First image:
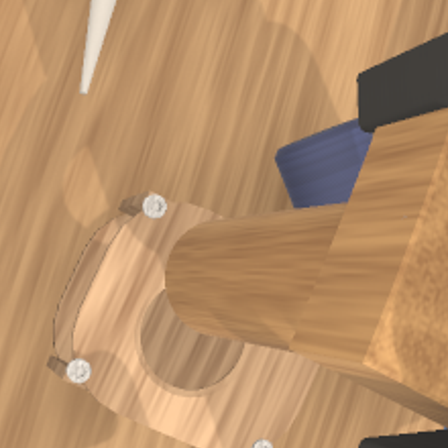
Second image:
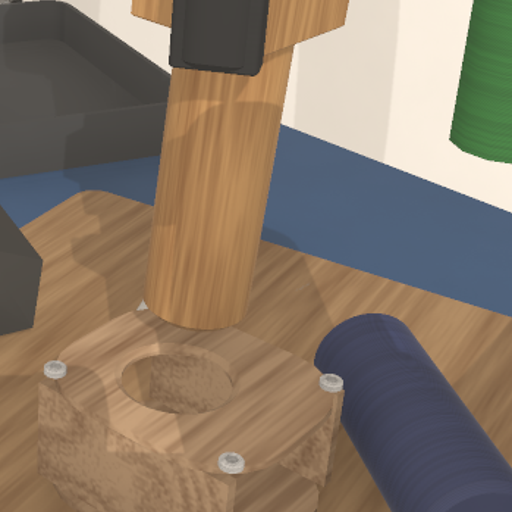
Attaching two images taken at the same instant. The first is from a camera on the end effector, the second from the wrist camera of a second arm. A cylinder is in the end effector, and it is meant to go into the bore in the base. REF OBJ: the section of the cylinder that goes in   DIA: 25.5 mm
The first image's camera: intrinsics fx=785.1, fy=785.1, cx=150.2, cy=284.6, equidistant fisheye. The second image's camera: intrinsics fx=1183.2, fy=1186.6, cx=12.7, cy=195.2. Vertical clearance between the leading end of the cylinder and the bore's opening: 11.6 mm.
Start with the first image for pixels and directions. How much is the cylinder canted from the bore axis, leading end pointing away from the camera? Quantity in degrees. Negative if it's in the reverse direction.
-3.2
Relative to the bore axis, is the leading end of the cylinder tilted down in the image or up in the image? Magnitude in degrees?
0.5 deg down
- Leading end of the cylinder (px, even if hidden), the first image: [215, 277]
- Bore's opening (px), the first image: [195, 335]
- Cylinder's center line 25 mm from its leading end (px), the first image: [267, 279]
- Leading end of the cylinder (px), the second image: [193, 307]
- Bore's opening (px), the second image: [177, 377]
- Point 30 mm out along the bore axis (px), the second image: [186, 266]
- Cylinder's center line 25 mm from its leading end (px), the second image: [207, 216]
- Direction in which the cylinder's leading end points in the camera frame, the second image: [-0.06, 0.89, 0.45]
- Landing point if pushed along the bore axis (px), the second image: [190, 347]
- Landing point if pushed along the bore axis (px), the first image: [198, 277]
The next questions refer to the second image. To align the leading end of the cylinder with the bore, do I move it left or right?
Left
